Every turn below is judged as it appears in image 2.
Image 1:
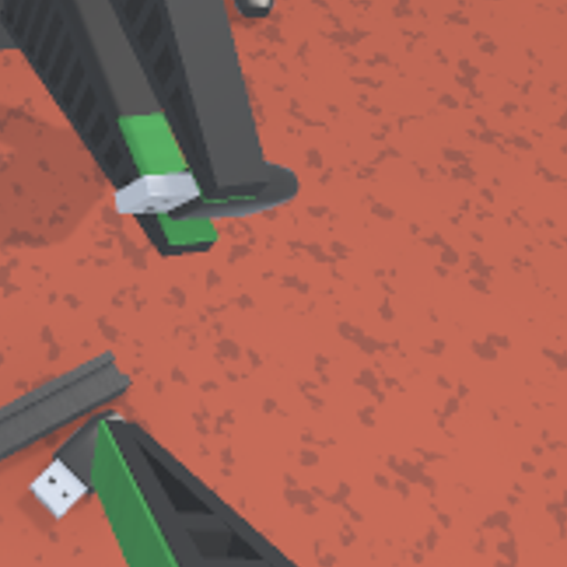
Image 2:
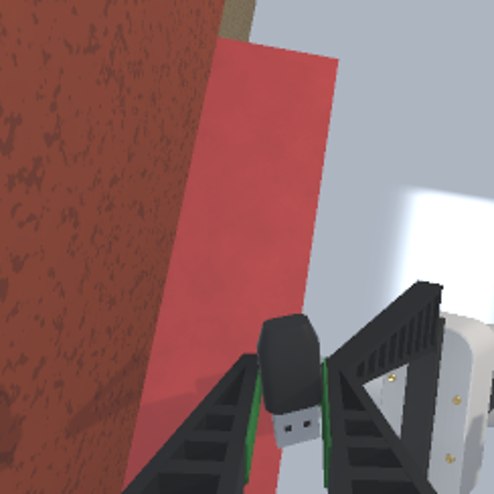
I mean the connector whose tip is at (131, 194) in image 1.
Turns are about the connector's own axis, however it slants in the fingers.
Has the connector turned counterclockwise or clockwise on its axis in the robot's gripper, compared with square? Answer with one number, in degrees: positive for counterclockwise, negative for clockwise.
15
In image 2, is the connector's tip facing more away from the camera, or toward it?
Away
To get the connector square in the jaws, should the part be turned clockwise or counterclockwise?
Clockwise
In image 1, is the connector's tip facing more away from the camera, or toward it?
Toward
